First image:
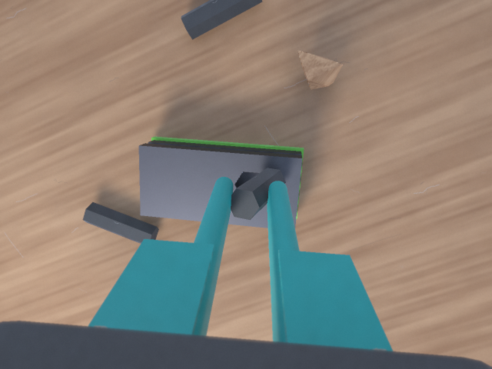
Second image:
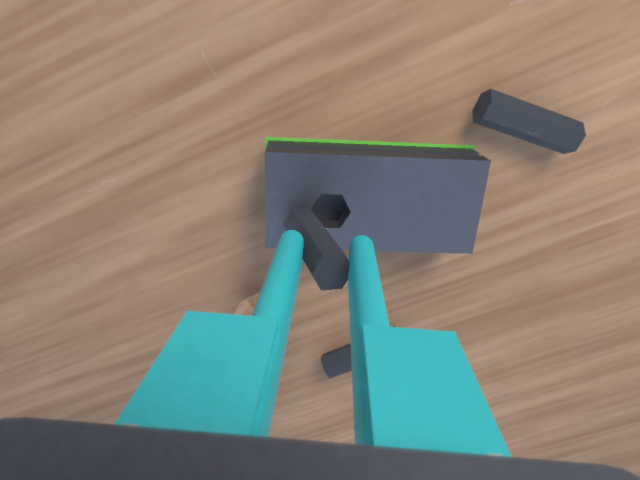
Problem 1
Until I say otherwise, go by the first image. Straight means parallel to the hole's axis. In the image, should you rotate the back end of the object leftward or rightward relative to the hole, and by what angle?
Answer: Rightward, 13°
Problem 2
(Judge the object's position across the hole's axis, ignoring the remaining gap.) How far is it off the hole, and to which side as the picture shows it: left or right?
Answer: 9.2 mm to the right
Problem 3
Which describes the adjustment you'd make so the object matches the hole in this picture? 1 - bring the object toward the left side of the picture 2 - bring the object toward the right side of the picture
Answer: 1
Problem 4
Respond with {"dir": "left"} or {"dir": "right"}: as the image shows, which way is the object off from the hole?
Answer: {"dir": "right"}
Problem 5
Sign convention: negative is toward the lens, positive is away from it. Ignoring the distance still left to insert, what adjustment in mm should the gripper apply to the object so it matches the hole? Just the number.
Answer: 6.2
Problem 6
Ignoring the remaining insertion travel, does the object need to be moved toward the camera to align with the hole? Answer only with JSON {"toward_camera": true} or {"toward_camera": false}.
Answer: {"toward_camera": false}
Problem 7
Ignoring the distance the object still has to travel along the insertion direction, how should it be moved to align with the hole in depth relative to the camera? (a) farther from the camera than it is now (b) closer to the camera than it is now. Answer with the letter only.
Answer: a
